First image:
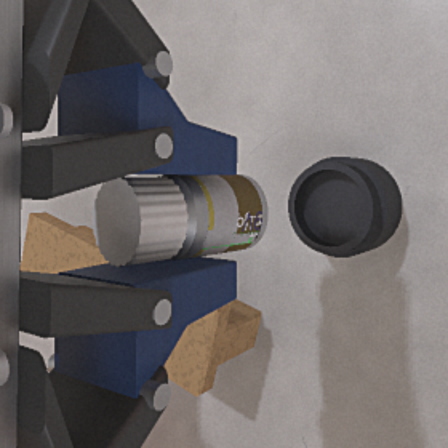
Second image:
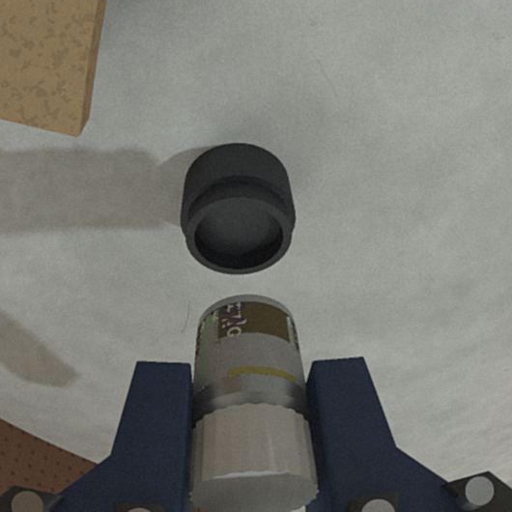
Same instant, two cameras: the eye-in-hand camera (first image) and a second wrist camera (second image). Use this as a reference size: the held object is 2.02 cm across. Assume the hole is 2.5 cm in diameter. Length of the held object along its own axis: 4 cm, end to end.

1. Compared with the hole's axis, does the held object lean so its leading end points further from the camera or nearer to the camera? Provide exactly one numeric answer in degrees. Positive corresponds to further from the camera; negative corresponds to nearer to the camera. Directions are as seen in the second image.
+10
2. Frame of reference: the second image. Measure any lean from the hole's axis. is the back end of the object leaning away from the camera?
no
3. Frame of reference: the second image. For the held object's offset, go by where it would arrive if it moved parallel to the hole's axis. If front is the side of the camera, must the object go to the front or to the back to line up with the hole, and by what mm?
To the back, 8.4 mm.
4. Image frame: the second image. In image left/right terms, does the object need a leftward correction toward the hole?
Yes
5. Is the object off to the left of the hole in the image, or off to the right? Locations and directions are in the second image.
It's off to the right.
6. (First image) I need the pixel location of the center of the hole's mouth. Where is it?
(328, 207)
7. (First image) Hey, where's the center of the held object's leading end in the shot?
(245, 211)
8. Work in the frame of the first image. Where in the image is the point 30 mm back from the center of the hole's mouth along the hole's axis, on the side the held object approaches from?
(282, 213)
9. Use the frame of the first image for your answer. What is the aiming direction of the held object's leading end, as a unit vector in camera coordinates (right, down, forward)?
[0.68, 0.02, 0.73]
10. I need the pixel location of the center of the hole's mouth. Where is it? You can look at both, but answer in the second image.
(238, 239)
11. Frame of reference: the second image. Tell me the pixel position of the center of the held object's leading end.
(246, 323)
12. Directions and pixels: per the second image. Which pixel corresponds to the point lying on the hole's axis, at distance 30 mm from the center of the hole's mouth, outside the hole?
(241, 326)
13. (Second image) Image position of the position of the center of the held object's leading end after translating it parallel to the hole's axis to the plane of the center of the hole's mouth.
(241, 216)
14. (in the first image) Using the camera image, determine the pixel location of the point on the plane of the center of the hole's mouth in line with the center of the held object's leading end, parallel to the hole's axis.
(304, 205)
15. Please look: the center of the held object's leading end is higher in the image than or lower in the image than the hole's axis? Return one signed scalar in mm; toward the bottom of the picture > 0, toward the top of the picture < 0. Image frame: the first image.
-1.6
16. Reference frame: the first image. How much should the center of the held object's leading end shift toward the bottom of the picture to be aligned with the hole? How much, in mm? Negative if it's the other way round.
+1.6
